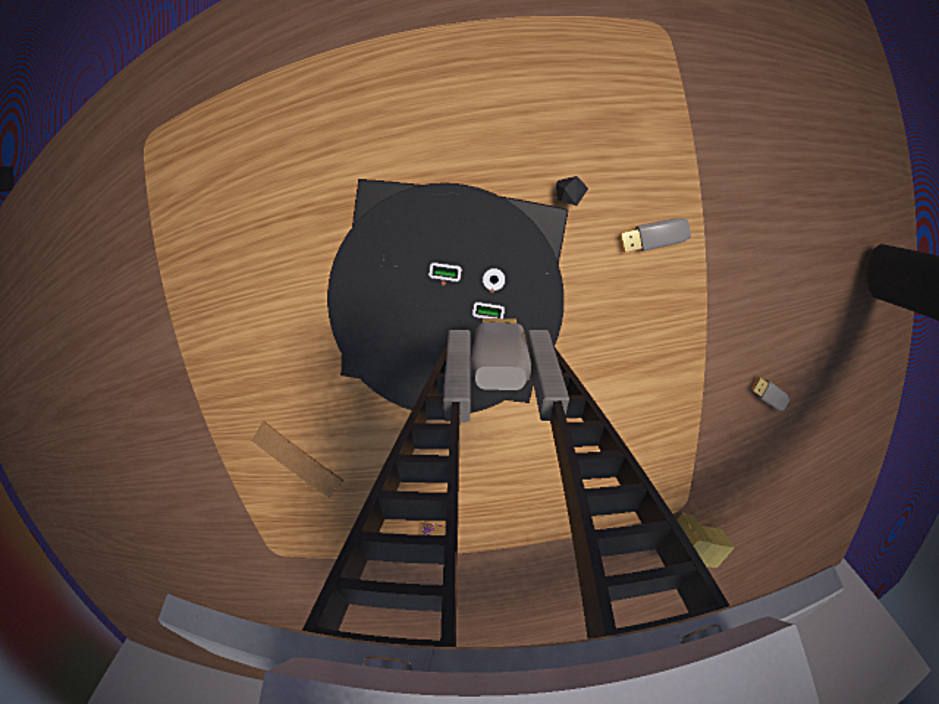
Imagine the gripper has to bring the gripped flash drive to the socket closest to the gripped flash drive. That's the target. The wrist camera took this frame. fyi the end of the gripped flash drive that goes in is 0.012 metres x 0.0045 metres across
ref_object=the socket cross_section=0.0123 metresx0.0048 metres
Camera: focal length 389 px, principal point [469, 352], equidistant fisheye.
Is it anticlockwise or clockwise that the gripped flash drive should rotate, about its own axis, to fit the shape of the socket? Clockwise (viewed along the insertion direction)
clockwise
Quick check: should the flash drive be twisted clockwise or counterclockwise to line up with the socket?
clockwise
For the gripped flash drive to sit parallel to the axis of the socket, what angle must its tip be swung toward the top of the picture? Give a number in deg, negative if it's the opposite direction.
-2
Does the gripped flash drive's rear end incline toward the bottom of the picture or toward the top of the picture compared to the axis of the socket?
down
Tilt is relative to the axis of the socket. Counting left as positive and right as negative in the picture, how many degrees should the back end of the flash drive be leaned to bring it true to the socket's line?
-4°
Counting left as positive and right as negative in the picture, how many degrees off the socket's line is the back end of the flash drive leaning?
4°
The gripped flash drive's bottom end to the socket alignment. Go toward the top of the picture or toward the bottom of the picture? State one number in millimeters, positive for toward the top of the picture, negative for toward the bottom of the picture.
-4.1
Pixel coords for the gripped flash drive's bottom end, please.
[499, 324]
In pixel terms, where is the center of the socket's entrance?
[488, 311]
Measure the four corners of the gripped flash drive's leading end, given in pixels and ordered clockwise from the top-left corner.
[483, 318], [516, 318], [515, 330], [483, 329]
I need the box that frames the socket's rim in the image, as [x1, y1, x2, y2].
[475, 304, 502, 318]
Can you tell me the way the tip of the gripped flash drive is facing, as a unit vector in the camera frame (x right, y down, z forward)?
[0.07, -0.35, 0.94]
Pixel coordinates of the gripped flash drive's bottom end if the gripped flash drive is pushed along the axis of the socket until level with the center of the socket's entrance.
[493, 303]
